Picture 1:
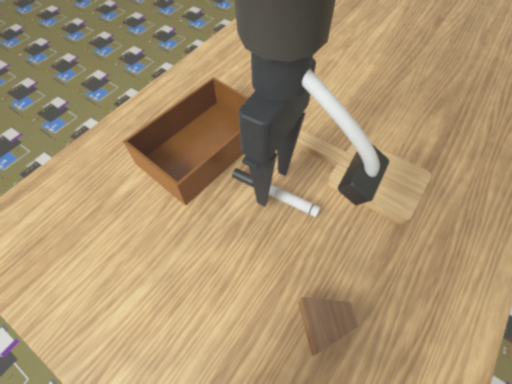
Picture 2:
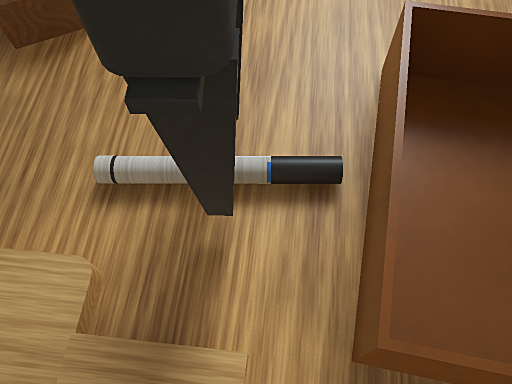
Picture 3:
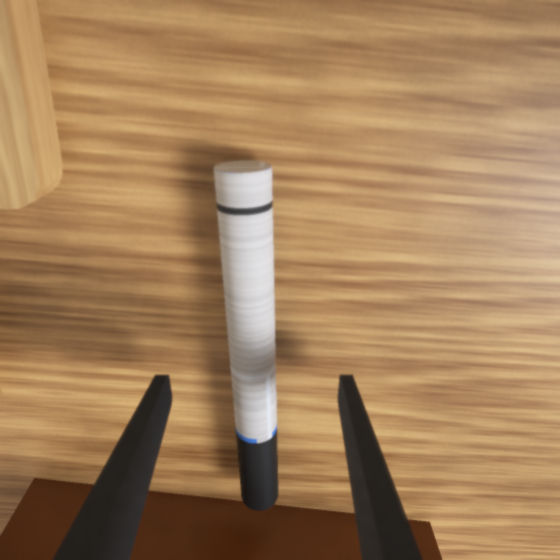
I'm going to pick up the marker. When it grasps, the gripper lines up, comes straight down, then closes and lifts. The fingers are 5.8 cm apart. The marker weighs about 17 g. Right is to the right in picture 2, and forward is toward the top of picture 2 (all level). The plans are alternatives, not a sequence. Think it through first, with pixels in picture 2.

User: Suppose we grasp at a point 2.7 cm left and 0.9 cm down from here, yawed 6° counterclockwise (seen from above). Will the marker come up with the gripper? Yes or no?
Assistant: Open fingertips: [179, 130] and [178, 217]
Their height above the table: 0.5 cm
Way in: clear.
The fingers overlap it by 1.1 cm from their tips.
Width at the pads: 1.6 cm
Once gripped, the pads press on it head-on.
Weight: about 17 g
Center of mass: [219, 169], 2.4 cm horizontally from the middle of where it's gripped
The pads can hold that.
Answer: Yes

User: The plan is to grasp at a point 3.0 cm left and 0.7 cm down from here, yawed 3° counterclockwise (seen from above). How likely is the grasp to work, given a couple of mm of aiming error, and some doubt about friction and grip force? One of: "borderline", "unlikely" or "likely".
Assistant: Open fingertips: [176, 128] and [169, 216]
Their height above the table: 0.8 cm
Way in: clear.
The fingers overlap it by 0.8 cm from their tips.
Width at the pads: 1.5 cm
Once gripped, the pads press on it head-on.
Weight: about 17 g
Center of mass: [219, 169], 2.7 cm horizontally from the middle of where it's gripped
The pads can hold that.
Answer: likely

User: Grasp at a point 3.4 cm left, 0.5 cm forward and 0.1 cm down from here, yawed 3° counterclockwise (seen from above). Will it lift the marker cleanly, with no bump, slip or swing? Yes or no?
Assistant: Open fingertips: [169, 115] and [161, 202]
Their height above the table: 1.3 cm
Way in: clear.
The fingers overlap it by 0.3 cm from their tips.
They meet a corner or a slope.
That's too steep for friction to hold.
Answer: No

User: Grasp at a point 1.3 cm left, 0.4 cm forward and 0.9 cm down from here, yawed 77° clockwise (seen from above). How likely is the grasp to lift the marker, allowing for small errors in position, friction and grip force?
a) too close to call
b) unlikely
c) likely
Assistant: Open fingertips: [154, 174] and [251, 156]
Their height above the table: 0.5 cm
Way in: a finger hits the marker at [149, 162].
Answer: b

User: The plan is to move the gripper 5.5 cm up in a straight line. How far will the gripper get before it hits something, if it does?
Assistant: Path of the gripper's tip: [224, 163] to [213, 102]
Height above the table: 1.4 cm to 6.9 cm
Nothing is in the way.
Answer: All the way

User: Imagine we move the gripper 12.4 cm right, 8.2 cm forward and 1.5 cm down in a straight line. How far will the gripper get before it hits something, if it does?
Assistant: Path of the gripper's tip: [224, 163] to [414, 67]
Height above the table: 1.4 cm to -0.1 cm
After 3.7 cm, a finger hits the marker at [270, 179].
Answer: About 3.7 cm

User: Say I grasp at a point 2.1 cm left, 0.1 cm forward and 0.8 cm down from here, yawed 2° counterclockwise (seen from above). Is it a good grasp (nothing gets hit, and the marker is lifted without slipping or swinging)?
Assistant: Open fingertips: [186, 214] and [193, 127]
Their height above the table: 0.6 cm
Way in: clear.
The fingers overlap it by 1.0 cm from their tips.
Width at the pads: 1.5 cm
Once gripped, the pads press on it head-on.
Weight: about 17 g
Center of mass: [219, 169], 1.7 cm horizontally from the middle of where it's gripped
The pads can hold that.
Answer: Yes
